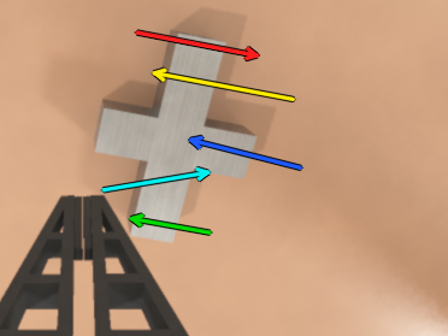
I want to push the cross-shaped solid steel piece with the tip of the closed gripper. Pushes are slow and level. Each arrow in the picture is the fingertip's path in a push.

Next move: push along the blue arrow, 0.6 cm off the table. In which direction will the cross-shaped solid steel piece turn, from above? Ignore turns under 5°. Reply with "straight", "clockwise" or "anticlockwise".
straight
